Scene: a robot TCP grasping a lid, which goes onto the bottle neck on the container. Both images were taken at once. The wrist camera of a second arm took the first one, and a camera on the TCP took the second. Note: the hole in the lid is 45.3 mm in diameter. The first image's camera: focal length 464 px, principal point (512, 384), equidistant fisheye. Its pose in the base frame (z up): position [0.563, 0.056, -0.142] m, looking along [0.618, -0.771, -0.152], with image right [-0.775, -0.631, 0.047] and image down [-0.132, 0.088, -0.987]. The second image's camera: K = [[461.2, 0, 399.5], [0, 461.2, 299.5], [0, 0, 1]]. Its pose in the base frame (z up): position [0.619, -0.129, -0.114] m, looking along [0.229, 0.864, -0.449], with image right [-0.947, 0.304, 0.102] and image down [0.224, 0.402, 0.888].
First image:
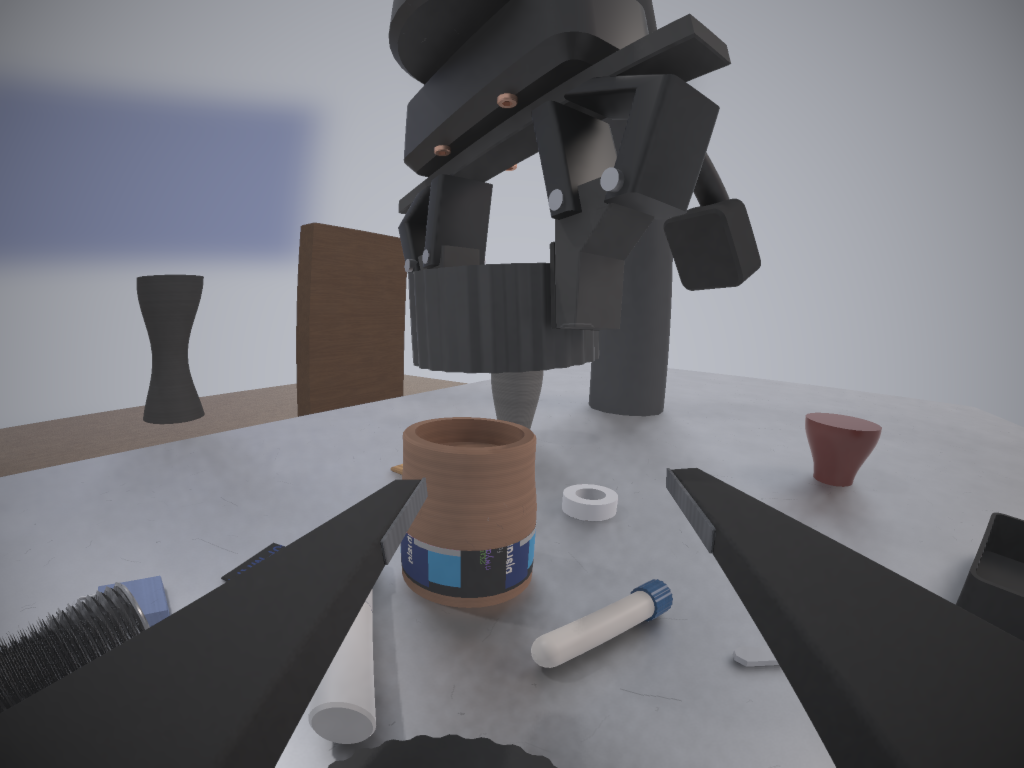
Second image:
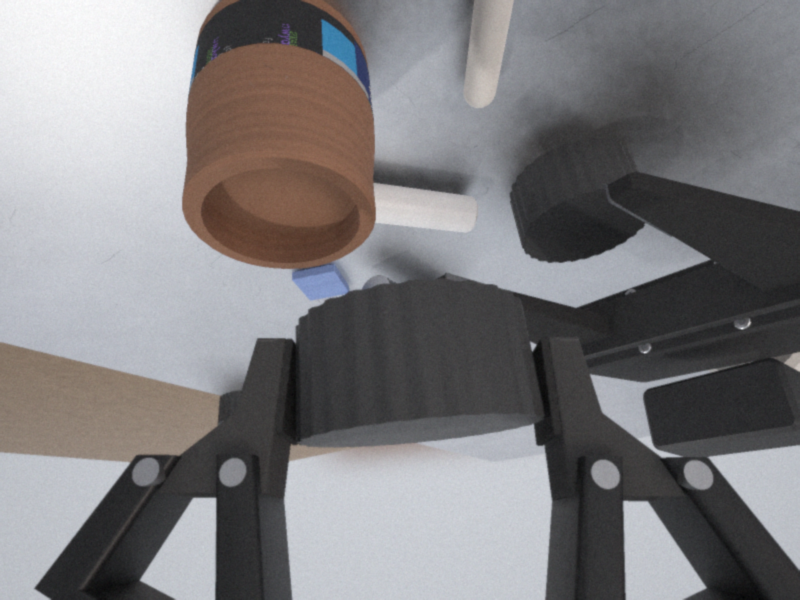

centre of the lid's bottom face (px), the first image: (506, 357)
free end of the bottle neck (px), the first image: (469, 431)
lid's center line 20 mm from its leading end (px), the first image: (503, 281)
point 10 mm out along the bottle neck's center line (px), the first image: (470, 401)
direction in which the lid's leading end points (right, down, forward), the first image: [0.04, 0.98, 0.19]
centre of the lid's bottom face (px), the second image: (409, 325)
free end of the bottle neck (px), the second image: (283, 222)
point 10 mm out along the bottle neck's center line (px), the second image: (283, 258)
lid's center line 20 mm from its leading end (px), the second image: (419, 418)
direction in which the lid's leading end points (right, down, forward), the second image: [-0.09, -0.93, 0.36]
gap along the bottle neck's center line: 27.2 mm
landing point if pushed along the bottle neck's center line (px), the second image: (397, 224)
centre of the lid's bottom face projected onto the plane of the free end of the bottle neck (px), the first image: (501, 456)
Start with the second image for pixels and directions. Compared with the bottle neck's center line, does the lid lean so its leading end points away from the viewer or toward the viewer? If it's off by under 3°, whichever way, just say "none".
toward
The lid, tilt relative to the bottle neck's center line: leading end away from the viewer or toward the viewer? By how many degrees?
toward, 5°
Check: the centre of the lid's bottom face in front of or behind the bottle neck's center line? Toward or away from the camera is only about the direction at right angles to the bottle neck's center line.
behind
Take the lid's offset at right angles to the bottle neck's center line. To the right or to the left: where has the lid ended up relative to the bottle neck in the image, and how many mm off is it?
To the right, 27.1 mm
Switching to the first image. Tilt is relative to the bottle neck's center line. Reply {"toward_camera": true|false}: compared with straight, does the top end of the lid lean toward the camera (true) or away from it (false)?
{"toward_camera": true}
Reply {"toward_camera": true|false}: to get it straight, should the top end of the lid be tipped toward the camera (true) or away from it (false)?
{"toward_camera": false}
